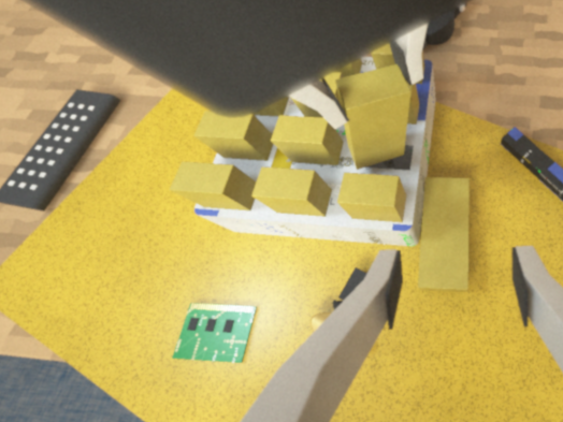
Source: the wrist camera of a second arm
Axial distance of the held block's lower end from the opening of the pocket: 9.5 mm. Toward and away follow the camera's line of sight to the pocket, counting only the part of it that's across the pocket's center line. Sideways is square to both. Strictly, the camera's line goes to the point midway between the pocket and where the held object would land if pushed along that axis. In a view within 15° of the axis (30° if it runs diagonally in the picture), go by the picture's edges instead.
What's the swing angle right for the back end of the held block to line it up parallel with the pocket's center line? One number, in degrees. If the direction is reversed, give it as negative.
-9
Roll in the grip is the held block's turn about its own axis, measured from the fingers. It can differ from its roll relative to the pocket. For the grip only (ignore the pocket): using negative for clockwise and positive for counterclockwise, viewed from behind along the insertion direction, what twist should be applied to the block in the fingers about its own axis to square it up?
11°
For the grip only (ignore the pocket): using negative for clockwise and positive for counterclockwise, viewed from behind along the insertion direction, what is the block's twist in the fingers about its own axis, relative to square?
-11°
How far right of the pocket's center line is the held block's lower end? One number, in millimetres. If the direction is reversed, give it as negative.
-6.6
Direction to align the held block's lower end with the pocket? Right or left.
Right
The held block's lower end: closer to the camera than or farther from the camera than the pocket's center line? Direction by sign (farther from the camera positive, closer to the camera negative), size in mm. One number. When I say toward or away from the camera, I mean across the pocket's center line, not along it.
3.7
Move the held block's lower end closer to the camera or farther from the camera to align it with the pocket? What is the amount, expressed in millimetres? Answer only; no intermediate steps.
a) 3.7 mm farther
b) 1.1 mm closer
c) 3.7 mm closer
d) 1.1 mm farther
c
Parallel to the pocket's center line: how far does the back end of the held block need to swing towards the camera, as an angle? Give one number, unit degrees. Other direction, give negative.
-5
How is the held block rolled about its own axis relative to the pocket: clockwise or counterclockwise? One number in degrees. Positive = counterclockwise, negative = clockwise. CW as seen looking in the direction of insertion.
28
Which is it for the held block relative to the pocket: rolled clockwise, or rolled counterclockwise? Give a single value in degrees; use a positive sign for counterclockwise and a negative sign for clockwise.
28
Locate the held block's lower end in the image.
(376, 150)
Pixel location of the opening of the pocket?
(388, 156)
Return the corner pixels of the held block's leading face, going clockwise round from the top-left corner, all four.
(348, 146), (394, 132), (403, 154), (356, 170)
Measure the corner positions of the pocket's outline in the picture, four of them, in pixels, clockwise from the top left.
(367, 142), (413, 145), (410, 170), (362, 167)
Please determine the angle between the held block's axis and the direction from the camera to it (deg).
25°
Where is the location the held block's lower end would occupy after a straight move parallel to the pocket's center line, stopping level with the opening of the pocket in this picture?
(378, 155)
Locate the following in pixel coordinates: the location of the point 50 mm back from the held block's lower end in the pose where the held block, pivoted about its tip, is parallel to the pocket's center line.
(360, 117)
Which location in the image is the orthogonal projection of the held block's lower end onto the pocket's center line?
(386, 151)
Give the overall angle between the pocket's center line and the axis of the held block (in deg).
10°
